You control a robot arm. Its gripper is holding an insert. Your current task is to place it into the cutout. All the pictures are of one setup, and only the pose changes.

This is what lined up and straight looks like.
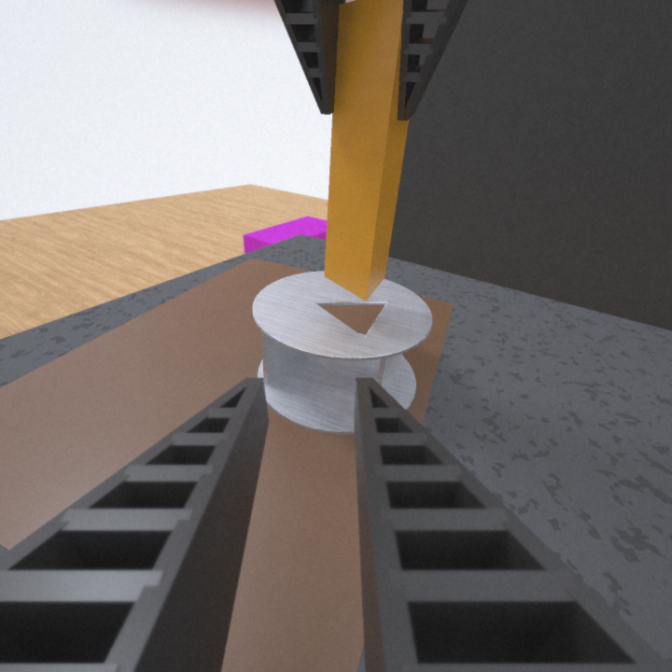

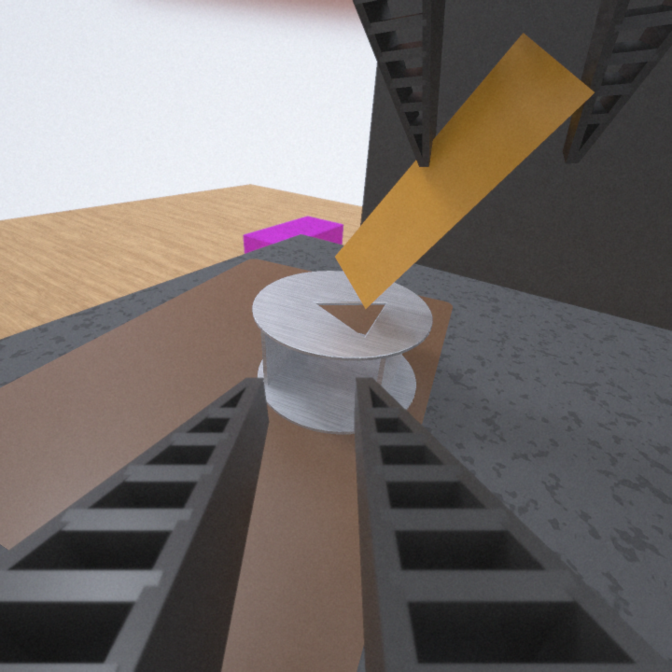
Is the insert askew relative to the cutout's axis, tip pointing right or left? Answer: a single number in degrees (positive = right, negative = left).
-33
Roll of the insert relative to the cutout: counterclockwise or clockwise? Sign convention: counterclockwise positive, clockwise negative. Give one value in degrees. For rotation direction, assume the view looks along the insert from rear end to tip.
0
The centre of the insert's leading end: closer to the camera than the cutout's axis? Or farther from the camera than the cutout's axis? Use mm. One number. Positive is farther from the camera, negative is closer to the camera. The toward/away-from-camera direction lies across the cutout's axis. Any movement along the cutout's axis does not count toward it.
0.4
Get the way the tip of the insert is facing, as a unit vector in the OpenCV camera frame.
[-0.59, 0.56, 0.59]
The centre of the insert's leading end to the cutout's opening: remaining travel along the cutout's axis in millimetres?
20.8 mm

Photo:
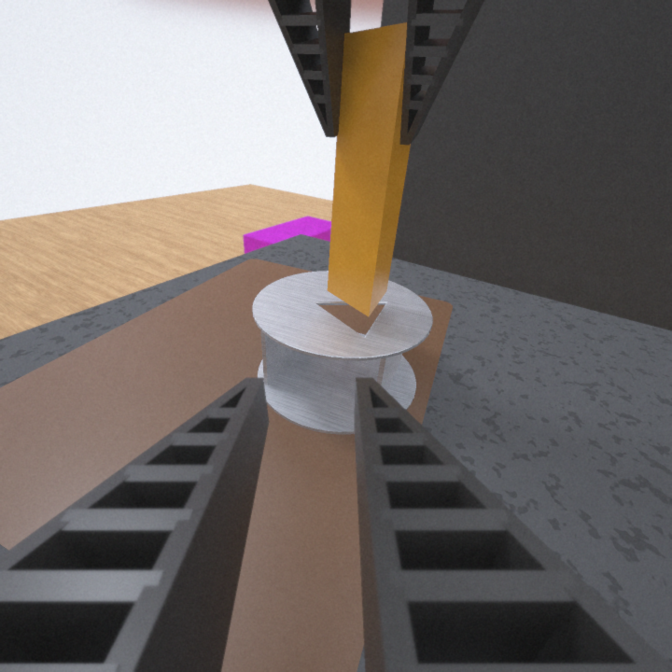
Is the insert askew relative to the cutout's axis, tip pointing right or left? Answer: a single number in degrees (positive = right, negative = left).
0
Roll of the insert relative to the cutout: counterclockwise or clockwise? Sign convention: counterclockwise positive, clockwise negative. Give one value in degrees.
0
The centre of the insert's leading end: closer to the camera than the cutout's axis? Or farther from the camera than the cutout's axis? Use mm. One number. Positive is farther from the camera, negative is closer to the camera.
-0.7
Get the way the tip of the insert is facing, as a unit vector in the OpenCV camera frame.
[-0.07, 0.84, 0.53]
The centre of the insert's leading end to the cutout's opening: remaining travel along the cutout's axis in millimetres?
10.4 mm

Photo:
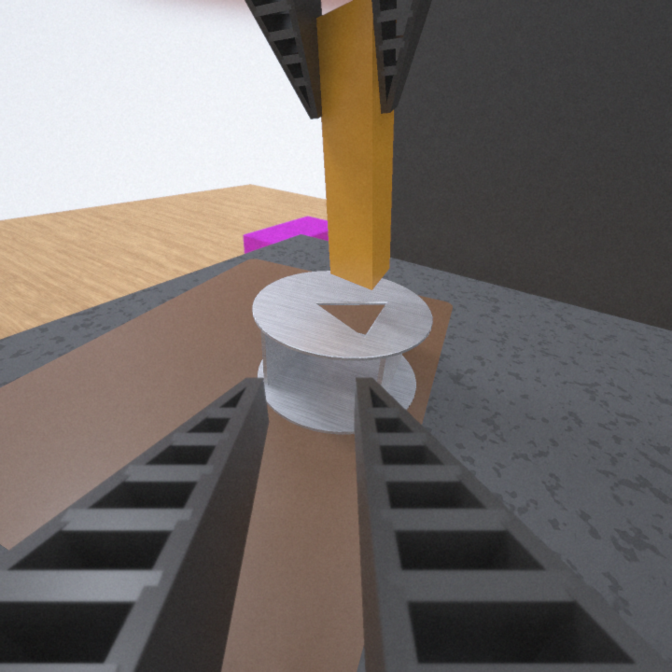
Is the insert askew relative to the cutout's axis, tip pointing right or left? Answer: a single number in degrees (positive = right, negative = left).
7
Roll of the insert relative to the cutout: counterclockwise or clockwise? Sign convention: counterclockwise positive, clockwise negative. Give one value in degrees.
0
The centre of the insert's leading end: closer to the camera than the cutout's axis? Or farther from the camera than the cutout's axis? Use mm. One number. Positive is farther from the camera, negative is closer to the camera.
9.3
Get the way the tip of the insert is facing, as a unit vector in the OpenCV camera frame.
[0.05, 0.87, 0.49]
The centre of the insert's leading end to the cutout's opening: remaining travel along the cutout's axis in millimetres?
21.3 mm
